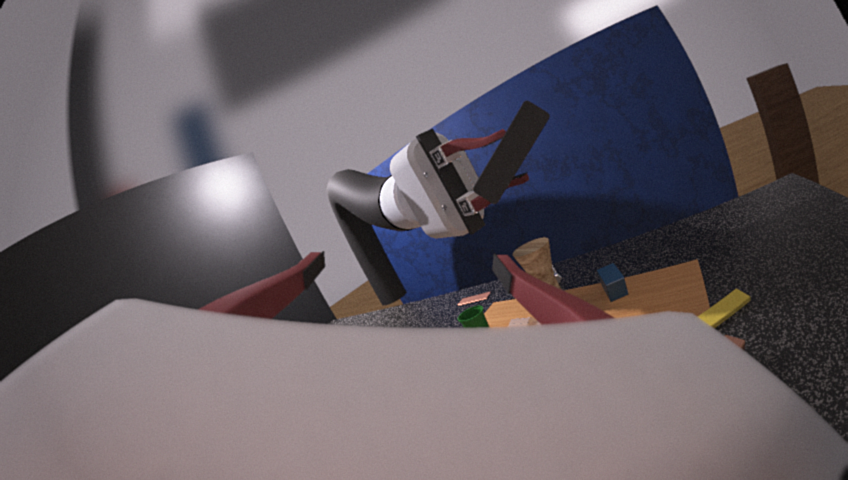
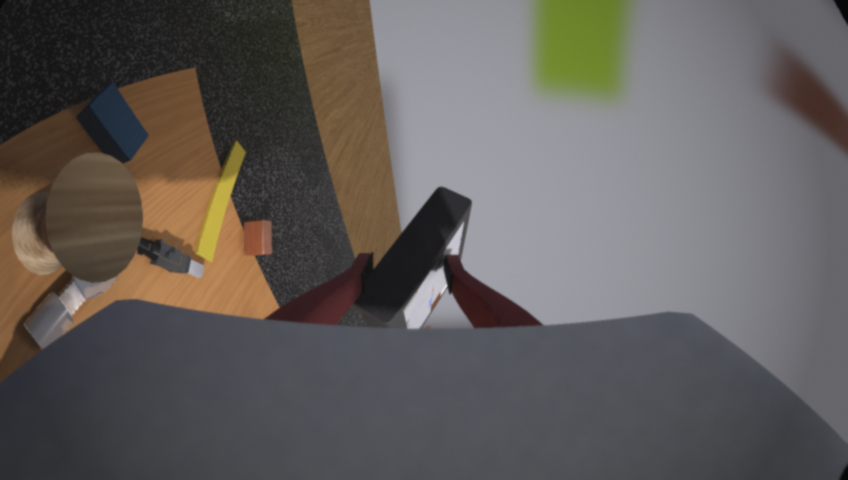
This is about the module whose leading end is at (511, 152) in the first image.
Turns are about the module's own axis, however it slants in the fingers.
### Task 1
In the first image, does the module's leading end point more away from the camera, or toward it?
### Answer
Toward
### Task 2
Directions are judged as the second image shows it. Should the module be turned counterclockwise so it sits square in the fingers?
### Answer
Yes
